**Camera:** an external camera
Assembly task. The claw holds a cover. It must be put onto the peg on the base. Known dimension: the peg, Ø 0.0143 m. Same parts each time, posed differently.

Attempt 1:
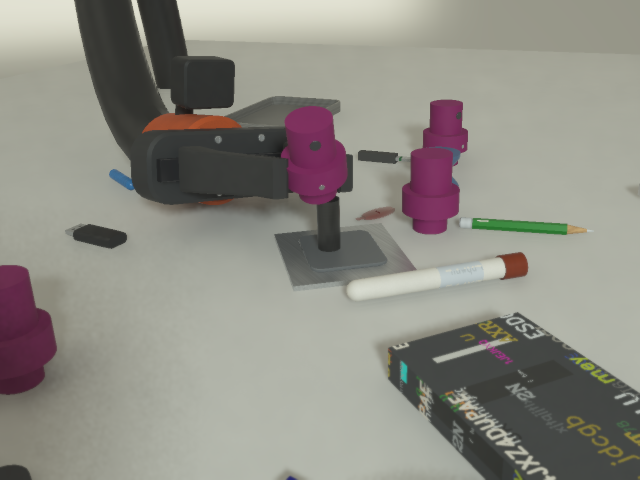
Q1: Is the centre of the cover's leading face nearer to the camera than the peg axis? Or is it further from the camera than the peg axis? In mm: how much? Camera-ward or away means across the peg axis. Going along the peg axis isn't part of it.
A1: further, 0.4 mm
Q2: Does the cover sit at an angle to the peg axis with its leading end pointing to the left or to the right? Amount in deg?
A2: right, 3.9 degrees
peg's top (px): (327, 198)
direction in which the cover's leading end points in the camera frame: [0.09, 0.73, 0.67]

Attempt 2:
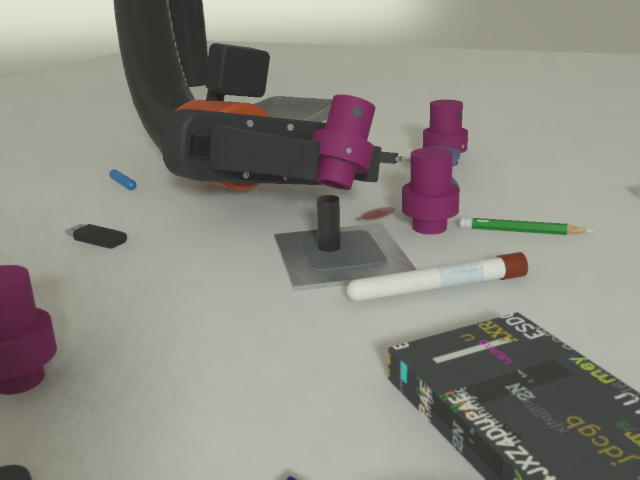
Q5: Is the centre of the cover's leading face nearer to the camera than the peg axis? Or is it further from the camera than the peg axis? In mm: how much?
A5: further, 4.6 mm
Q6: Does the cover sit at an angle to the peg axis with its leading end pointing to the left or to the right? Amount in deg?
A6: left, 16.3 degrees
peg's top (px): (327, 198)
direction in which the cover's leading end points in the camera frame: [-0.26, 0.96, -0.10]

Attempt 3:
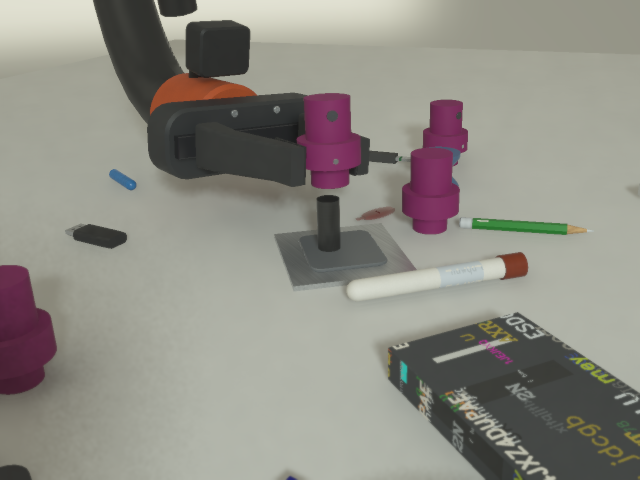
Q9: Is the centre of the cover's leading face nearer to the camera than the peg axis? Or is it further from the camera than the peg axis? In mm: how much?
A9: further, 3.0 mm
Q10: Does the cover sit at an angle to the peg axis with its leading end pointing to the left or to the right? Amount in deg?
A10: right, 0.6 degrees
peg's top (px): (327, 198)
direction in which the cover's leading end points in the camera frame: [0.04, 0.94, 0.35]

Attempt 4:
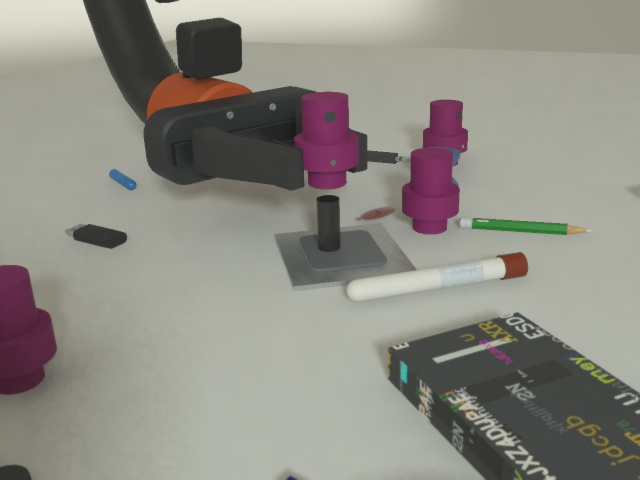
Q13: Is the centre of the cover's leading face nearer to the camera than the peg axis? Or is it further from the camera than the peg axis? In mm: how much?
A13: 0.0 mm
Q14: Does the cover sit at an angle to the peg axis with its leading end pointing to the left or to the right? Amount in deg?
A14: 0.0 degrees
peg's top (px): (327, 198)
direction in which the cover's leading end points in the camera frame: [0.03, 0.92, 0.38]

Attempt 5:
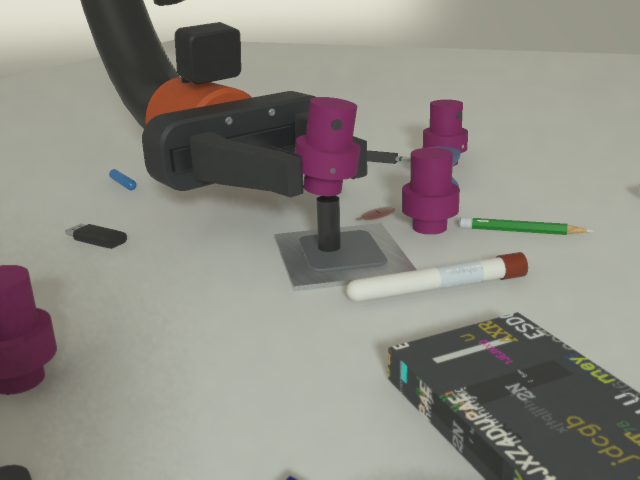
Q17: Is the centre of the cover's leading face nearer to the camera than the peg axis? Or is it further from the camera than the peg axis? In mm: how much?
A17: nearer, 3.7 mm
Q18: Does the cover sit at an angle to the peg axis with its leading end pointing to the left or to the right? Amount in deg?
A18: left, 9.0 degrees
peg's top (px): (327, 198)
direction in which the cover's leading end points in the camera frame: [-0.13, 0.91, 0.40]

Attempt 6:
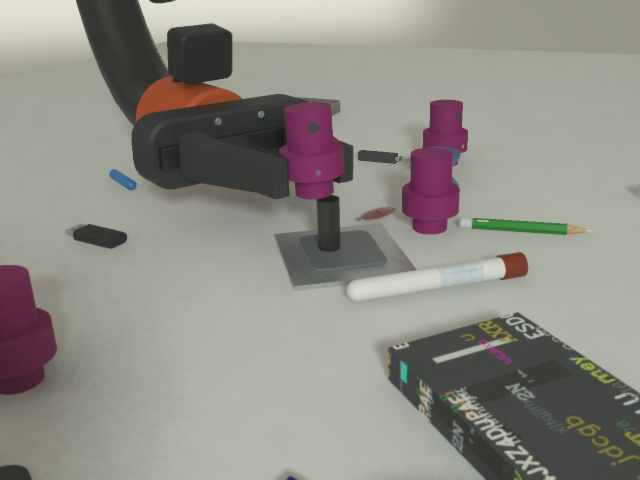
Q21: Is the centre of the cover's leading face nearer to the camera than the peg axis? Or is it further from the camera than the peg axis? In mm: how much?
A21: further, 1.3 mm
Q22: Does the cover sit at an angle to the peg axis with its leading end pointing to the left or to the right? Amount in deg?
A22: right, 2.7 degrees
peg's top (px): (327, 198)
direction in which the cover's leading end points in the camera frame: [0.08, 0.92, 0.39]

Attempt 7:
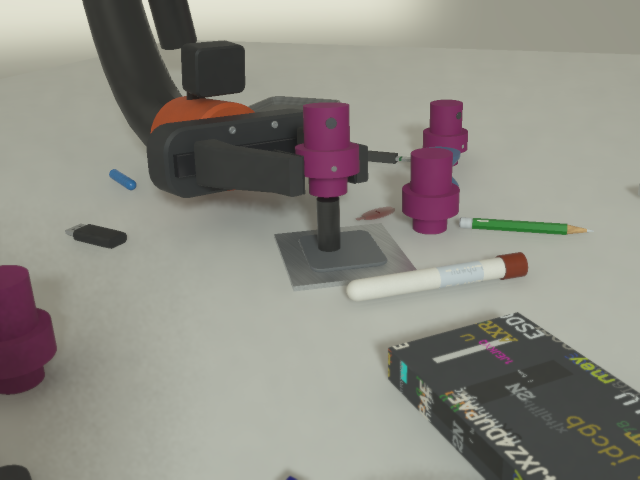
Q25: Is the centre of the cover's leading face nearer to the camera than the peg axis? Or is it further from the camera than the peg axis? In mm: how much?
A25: nearer, 0.5 mm
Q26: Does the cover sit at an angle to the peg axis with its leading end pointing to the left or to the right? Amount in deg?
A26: left, 0.3 degrees
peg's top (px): (327, 198)
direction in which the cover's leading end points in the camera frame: [0.03, 0.96, 0.29]

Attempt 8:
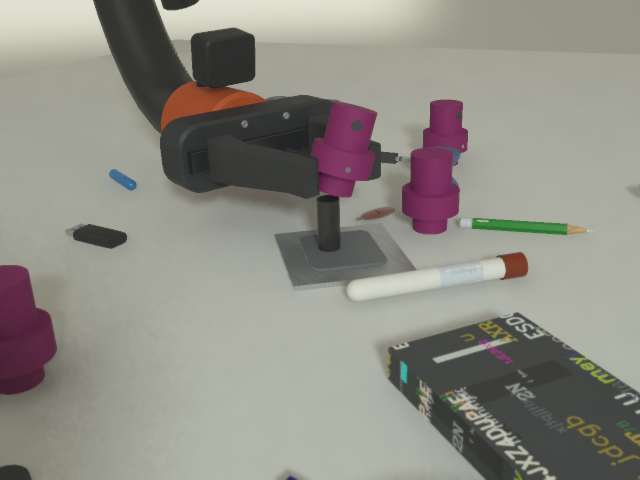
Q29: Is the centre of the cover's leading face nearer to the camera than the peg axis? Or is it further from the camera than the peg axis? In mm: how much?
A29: further, 2.9 mm
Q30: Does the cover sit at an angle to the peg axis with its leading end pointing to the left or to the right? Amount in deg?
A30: left, 15.9 degrees
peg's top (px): (327, 198)
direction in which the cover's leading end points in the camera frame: [-0.24, 0.93, 0.27]
